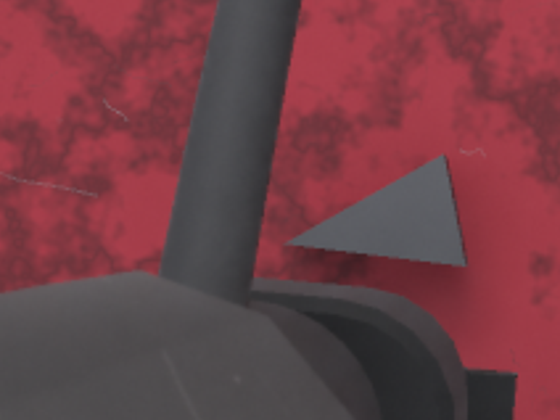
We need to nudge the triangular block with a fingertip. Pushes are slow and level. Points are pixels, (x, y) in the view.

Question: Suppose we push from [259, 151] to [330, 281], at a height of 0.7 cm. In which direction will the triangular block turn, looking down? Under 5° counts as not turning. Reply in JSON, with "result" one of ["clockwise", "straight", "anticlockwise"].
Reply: {"result": "anticlockwise"}
